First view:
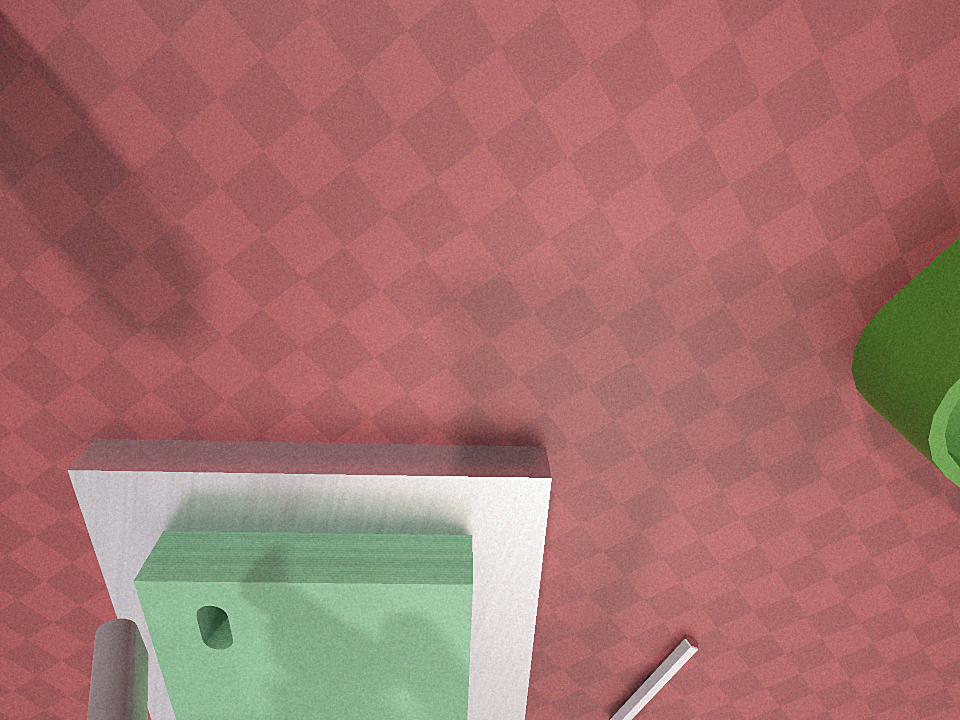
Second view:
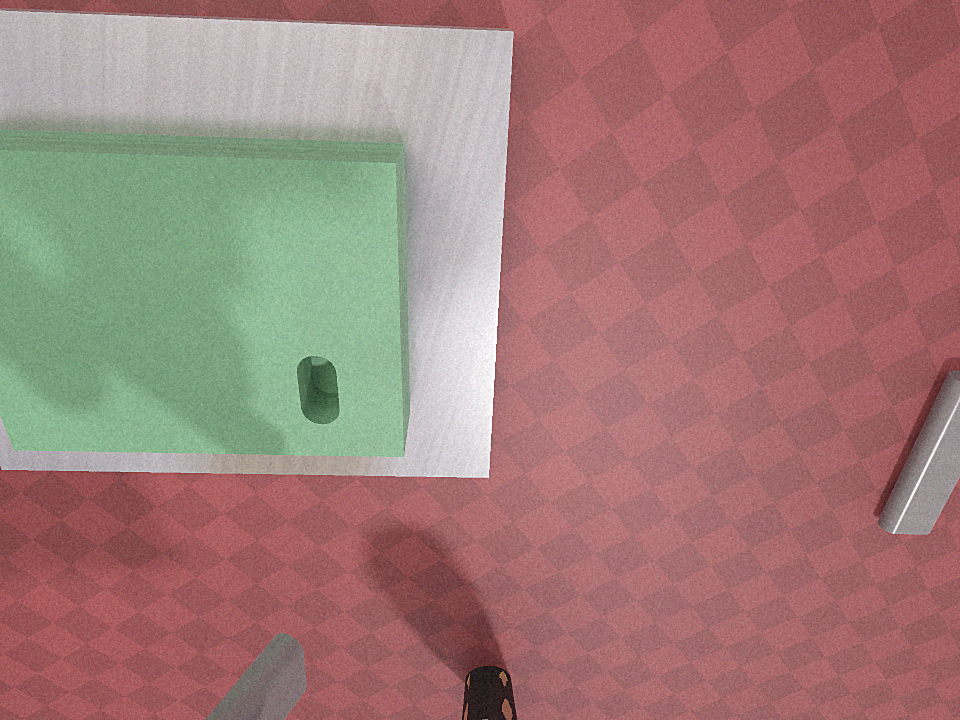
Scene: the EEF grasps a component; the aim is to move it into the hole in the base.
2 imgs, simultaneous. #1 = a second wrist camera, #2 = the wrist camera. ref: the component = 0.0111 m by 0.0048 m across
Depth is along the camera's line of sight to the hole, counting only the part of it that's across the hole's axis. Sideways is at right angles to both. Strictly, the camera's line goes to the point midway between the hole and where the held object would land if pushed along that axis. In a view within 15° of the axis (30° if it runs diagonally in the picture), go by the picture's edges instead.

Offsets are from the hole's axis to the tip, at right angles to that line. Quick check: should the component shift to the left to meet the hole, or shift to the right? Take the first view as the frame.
It should shift to the right.
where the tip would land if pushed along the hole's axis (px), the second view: (326, 528)
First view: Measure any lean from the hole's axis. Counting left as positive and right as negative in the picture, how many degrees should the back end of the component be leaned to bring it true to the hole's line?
22°
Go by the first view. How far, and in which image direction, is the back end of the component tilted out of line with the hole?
22° to the right
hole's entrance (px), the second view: (318, 391)
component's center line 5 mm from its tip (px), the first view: (121, 679)
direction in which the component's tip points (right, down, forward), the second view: [0.35, -0.37, 0.86]
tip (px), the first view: (122, 645)
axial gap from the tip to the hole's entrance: 25.6 mm
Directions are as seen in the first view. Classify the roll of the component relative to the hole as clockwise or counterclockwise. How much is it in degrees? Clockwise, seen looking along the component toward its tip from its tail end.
0°
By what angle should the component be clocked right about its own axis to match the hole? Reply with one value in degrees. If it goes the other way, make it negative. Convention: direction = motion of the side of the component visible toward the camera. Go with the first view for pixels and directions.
0
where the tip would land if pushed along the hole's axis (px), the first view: (195, 514)
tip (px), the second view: (290, 663)
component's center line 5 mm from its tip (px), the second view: (267, 693)
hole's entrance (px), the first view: (214, 628)
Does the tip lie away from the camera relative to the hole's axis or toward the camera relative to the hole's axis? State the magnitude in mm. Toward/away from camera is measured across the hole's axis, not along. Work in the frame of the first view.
toward, 25.7 mm
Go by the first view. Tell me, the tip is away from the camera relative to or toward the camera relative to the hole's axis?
toward
